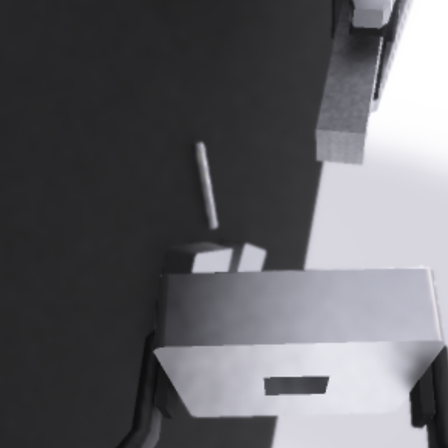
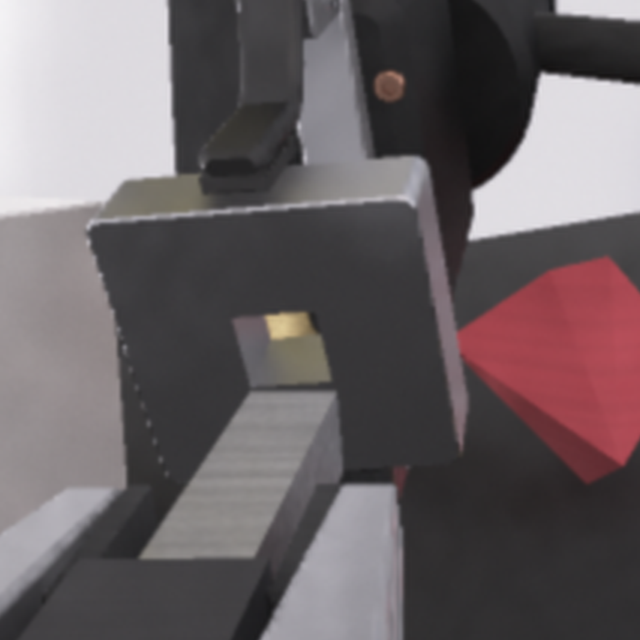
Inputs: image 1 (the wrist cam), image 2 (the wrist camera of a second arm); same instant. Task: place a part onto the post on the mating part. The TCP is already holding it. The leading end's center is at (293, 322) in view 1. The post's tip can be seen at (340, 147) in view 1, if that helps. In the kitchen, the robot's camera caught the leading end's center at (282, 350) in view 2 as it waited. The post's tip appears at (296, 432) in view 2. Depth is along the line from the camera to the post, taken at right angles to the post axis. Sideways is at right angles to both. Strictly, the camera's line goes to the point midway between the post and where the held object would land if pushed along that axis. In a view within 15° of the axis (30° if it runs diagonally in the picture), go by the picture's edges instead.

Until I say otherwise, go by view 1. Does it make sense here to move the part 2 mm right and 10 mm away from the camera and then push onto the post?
No. That move goes the wrong way. Tilt the part's back end 12° left, pivoting on its leading end. Turn it 4° counterclockwise, as seen from its back end. Shift the part 2 mm right and 10 mm towards the camera. Then slide it straight on.
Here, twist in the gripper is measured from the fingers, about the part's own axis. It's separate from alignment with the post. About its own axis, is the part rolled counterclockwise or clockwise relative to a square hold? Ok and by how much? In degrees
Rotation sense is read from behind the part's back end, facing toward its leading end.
1° clockwise
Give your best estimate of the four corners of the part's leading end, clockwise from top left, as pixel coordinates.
(156, 272), (436, 265), (388, 357), (194, 362)
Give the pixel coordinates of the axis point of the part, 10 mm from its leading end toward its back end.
(295, 377)
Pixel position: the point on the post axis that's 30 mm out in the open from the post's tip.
(313, 294)
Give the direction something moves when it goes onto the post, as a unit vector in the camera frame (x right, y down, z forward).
[0.20, -0.90, 0.40]
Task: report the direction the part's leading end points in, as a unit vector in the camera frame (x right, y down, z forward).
[-0.02, -0.90, 0.43]
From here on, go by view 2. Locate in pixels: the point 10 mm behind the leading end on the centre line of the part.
(299, 308)
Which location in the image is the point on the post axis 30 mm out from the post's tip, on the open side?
(352, 328)
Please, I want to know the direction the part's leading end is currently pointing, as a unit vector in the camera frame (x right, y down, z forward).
[-0.01, 0.49, -0.87]
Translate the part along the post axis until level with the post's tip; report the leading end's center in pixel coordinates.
(207, 464)
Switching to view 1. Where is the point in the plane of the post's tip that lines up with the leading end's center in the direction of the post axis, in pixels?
(321, 177)
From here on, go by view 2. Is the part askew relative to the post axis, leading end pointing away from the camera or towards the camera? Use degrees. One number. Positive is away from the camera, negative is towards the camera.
+11
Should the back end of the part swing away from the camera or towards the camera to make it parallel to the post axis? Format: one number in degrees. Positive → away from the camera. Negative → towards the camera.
+11
